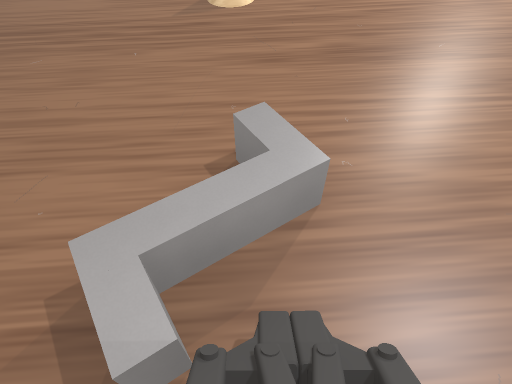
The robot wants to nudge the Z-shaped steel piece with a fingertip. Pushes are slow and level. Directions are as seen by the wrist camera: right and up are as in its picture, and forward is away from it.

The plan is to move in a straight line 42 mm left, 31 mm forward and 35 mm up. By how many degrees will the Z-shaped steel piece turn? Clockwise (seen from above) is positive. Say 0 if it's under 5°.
33

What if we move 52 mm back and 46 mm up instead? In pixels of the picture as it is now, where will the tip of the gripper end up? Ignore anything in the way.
(321, 181)
